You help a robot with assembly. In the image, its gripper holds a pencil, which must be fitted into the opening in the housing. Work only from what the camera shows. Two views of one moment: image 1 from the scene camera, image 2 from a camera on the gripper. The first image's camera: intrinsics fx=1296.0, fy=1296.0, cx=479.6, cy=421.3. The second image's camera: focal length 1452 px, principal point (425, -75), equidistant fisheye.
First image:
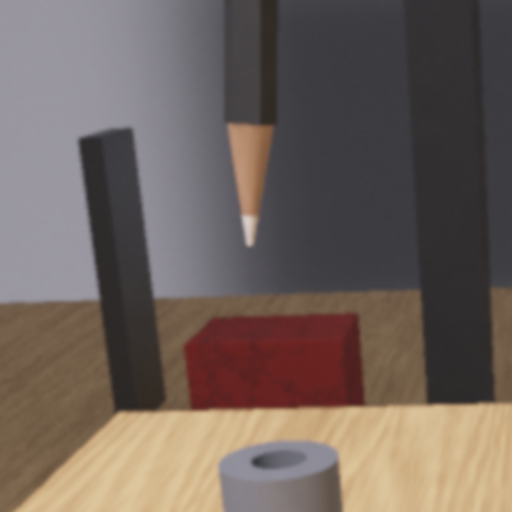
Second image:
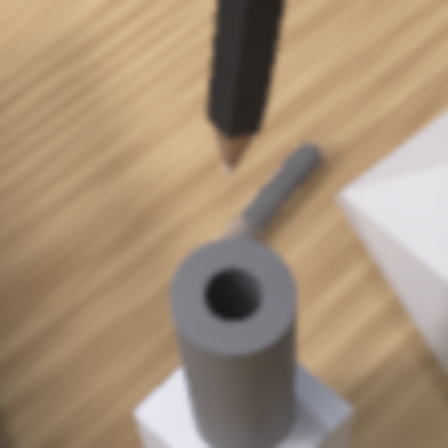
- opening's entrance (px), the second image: (233, 295)
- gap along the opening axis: 34.9 mm
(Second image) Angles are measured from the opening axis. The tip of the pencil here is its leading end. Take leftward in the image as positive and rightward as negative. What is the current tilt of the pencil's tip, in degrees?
5°
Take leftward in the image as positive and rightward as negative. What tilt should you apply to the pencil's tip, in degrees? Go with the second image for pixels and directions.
-5°
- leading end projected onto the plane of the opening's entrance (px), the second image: (236, 277)
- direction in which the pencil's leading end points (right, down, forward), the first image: [-0.06, 0.96, 0.29]
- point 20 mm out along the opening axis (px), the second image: (229, 241)
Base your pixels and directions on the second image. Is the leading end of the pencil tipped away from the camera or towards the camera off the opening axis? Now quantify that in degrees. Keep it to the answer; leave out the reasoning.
away, 3°
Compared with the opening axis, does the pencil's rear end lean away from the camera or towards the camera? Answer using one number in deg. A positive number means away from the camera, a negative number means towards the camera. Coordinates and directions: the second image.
-3
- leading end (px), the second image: (228, 174)
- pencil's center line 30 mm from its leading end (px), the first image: (250, 46)
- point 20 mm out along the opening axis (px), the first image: (267, 340)
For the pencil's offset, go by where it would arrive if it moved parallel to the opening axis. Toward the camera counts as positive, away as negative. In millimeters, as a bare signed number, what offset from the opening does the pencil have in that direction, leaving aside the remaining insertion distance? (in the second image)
-2.9
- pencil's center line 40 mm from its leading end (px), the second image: (248, 24)
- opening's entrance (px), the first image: (278, 459)
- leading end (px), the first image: (250, 245)
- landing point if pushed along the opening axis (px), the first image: (270, 454)
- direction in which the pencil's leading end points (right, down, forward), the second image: [-0.17, 0.55, 0.81]
